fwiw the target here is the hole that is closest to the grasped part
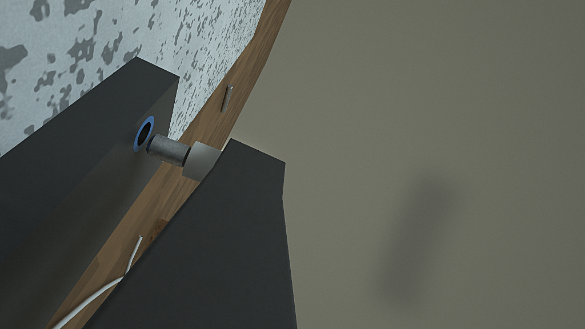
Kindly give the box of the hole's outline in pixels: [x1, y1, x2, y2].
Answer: [137, 121, 150, 145]

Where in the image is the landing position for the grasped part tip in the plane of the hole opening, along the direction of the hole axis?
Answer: [141, 140]

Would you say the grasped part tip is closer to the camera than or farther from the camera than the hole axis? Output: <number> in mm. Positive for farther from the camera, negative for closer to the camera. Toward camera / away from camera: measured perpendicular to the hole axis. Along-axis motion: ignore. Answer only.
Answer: +1.0

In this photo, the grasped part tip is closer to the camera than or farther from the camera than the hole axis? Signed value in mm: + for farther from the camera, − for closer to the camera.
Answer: +1.0

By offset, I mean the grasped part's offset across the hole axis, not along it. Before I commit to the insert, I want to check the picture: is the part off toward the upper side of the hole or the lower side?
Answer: It's off toward the lower side in the picture.

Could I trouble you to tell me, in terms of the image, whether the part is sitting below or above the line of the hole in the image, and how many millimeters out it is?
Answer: Below, 2.2 mm

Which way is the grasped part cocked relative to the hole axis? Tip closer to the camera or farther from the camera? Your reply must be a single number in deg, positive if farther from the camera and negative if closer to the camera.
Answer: -1

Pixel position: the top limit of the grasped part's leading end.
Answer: [153, 135]

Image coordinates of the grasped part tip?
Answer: [150, 143]

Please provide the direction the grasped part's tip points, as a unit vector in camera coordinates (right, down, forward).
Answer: [-0.91, -0.36, -0.20]

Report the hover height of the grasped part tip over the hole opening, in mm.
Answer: 2.9

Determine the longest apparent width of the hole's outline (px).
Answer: 26

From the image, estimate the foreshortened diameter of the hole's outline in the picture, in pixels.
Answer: 8

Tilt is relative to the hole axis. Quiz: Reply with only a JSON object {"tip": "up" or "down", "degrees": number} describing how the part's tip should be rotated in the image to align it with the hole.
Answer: {"tip": "up", "degrees": 2}

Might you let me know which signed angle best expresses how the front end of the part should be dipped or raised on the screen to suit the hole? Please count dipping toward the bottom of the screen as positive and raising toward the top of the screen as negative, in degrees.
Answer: -2°

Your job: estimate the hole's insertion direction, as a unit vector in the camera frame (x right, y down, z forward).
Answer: [-0.90, -0.40, -0.18]

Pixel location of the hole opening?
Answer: [144, 133]

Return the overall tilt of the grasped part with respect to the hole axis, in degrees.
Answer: 3
